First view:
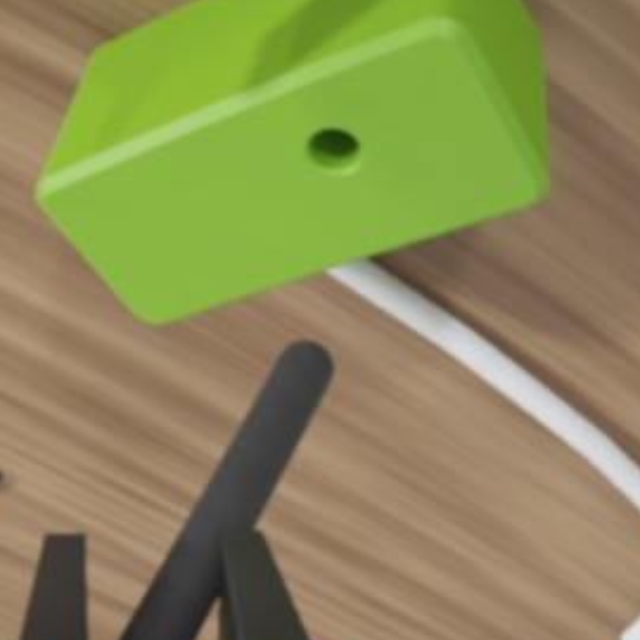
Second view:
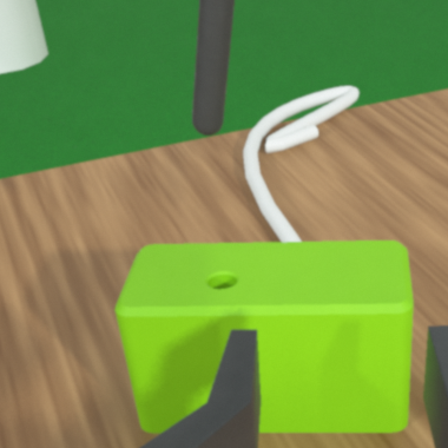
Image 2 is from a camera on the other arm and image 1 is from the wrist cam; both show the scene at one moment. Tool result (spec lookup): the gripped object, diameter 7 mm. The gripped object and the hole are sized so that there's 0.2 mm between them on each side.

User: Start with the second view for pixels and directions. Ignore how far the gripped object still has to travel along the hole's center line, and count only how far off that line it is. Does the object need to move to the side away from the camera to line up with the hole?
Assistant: No
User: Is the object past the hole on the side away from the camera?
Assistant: Yes
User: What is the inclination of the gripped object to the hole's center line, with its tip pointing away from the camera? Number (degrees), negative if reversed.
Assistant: 9.6
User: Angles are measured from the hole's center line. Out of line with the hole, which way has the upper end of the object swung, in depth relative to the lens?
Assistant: Toward the lens
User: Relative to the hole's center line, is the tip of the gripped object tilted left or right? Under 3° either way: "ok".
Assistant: left
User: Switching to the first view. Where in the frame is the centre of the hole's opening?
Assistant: [334, 151]
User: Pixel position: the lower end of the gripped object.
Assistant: [315, 350]
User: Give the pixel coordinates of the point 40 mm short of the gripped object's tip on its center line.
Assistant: [178, 601]
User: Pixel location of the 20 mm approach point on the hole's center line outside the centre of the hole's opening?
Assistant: [319, 242]
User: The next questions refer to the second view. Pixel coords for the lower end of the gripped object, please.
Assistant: [206, 133]
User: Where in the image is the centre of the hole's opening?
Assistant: [222, 280]
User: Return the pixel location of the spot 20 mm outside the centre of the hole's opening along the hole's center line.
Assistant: [213, 207]
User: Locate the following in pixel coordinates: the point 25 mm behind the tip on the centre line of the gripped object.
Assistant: [215, 24]
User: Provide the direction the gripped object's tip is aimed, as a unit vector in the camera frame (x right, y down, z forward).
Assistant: [-0.16, 0.69, 0.71]
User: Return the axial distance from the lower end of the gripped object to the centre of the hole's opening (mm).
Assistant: 37.1 mm
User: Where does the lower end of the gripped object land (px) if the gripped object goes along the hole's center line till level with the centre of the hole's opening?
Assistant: [223, 274]
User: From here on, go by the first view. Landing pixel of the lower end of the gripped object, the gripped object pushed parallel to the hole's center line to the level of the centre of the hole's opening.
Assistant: [344, 166]
